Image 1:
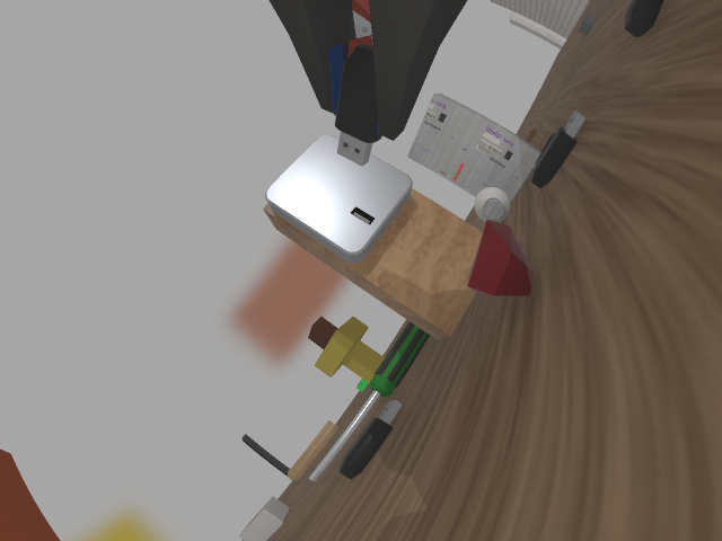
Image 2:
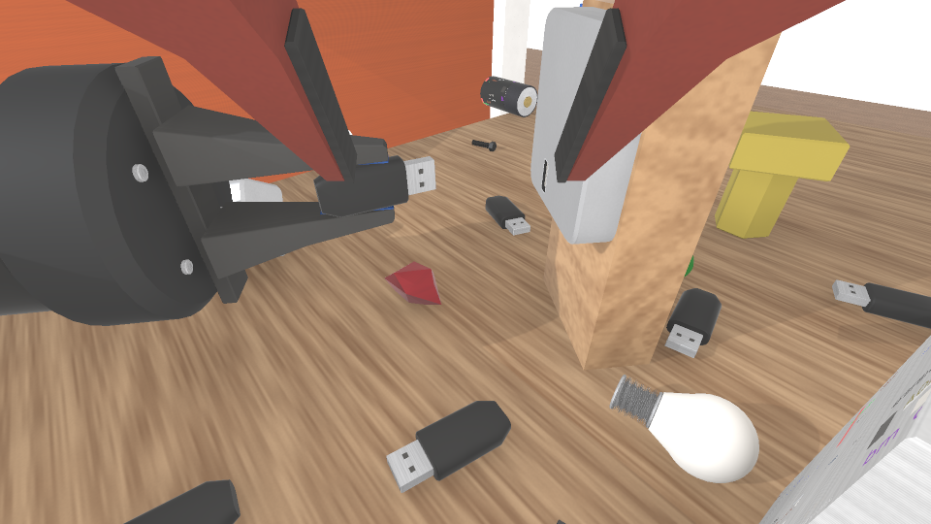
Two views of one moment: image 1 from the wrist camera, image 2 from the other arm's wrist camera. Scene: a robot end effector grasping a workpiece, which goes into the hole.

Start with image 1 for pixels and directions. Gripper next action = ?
Swing the workpiece's back end 12 degrees left and 15 degrees towards the camera, pivoting on its tip. Shift the workpiece 3.3 mm right and 2.2 mm towards the camera. Then push it straight in.
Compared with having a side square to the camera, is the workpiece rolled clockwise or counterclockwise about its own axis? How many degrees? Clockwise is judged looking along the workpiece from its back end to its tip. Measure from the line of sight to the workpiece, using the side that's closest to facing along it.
clockwise, 29 degrees
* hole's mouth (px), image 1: (362, 215)
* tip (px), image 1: (352, 157)
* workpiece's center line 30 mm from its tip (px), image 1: (367, 86)
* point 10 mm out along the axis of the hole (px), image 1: (362, 205)
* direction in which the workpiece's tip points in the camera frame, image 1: [-0.18, 0.53, 0.83]
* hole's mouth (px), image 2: (544, 176)
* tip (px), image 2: (433, 172)
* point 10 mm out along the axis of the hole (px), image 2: (520, 177)
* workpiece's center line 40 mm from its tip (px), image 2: (327, 194)
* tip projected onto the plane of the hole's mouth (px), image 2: (545, 166)
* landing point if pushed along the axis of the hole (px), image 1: (356, 212)
